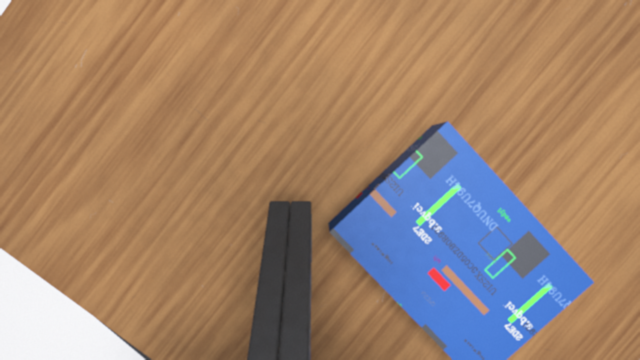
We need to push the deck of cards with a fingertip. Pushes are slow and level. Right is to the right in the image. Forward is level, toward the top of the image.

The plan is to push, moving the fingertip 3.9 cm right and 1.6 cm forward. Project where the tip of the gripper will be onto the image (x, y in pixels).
[391, 177]

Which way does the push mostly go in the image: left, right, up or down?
right

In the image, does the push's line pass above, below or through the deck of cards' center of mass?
Above it

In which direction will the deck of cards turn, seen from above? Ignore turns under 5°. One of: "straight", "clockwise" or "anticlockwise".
clockwise

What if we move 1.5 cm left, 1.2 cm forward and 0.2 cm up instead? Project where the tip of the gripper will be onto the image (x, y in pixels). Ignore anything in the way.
[252, 188]
